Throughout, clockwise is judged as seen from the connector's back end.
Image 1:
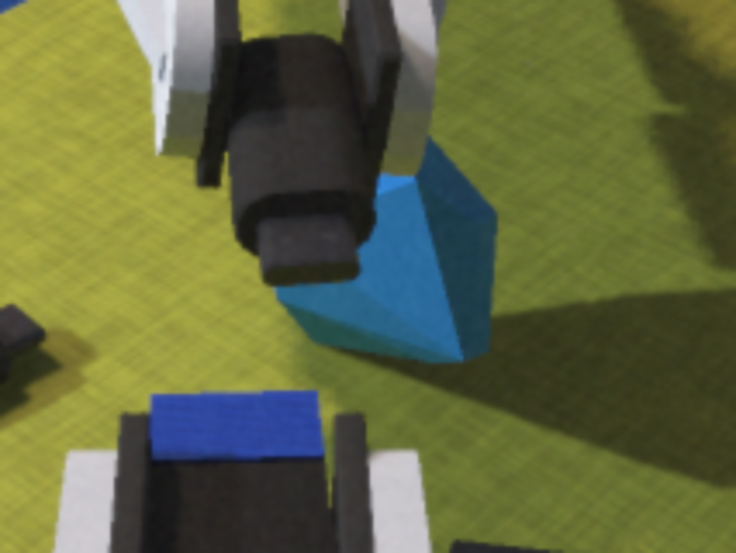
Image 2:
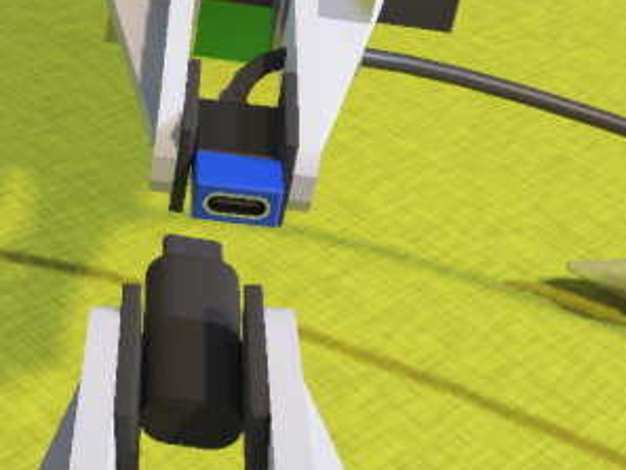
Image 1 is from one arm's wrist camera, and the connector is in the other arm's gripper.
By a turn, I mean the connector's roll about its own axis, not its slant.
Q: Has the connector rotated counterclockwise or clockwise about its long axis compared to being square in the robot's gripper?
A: Clockwise
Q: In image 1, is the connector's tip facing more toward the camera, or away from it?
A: Toward
